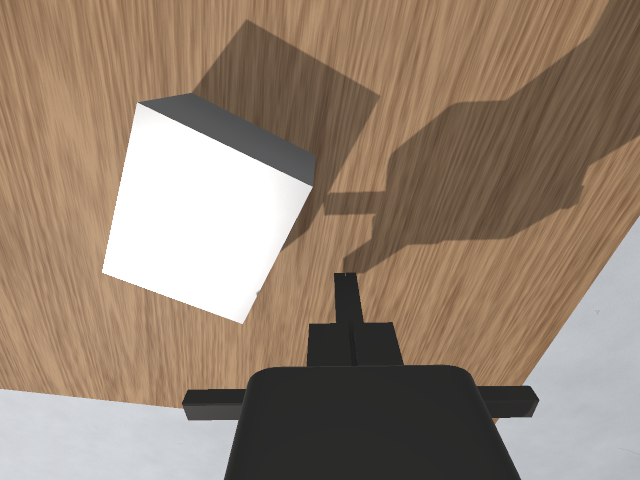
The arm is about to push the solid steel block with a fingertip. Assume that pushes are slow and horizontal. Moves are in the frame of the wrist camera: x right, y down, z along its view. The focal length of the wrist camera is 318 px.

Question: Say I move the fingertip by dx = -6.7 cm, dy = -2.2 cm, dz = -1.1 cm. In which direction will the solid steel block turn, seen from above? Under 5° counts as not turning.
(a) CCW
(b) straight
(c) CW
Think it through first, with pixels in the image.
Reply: The push goes from [344, 279] to [211, 236].
In the image, it goes mostly left.
The center of mass is at [217, 209]. Projected to the push's height, it's at [227, 196].
The push's line passes below the center of mass.
Pushing left, below the center of mass, turns it clockwise.
Answer: c

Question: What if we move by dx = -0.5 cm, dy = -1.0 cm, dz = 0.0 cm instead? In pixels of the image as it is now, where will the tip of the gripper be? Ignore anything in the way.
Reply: [334, 260]
